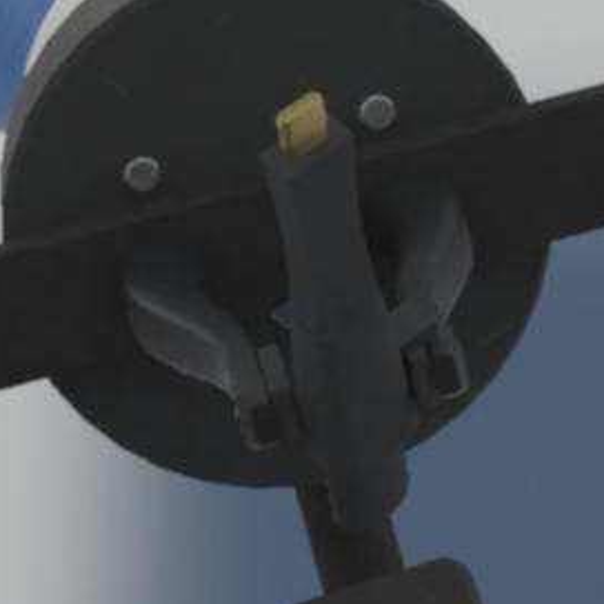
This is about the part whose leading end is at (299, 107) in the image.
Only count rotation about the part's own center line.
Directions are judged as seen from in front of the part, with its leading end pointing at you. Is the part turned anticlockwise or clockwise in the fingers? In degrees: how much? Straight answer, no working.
Anticlockwise, 25°
